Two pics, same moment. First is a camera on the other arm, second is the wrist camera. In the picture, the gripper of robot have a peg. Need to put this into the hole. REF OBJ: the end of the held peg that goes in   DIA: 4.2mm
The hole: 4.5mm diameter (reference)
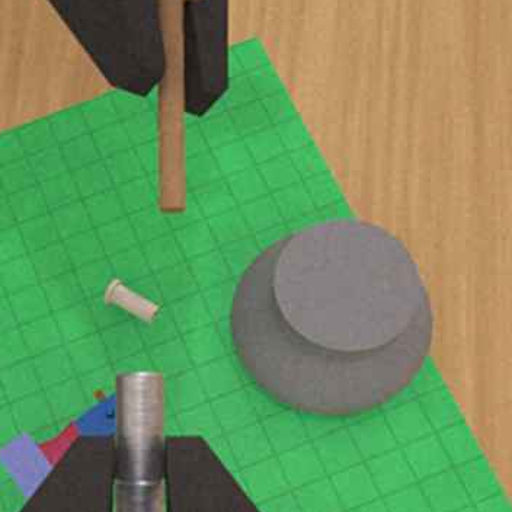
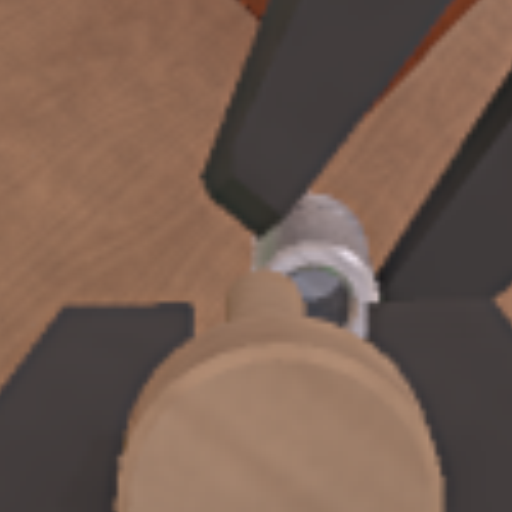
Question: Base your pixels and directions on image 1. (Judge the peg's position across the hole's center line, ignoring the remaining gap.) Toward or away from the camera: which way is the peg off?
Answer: Toward the camera
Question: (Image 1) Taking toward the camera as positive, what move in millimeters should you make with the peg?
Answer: -1.5 mm
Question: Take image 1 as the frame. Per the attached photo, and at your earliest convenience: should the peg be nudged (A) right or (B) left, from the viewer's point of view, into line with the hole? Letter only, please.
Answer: B
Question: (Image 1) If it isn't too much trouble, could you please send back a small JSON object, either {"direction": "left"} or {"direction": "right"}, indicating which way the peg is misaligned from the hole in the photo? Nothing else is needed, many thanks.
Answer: {"direction": "right"}
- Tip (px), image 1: (172, 210)
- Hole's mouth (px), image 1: (139, 373)
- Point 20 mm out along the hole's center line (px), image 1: (139, 249)
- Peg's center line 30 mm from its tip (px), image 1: (169, 19)
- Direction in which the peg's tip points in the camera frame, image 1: [0.02, 1.00, 0.01]
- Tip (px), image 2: (263, 308)
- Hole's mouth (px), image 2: (314, 307)
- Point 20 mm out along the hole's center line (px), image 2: (320, 371)
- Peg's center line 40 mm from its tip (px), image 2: (279, 498)
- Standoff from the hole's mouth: 25.8 mm
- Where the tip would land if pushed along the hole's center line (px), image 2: (265, 234)
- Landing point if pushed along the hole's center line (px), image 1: (172, 373)
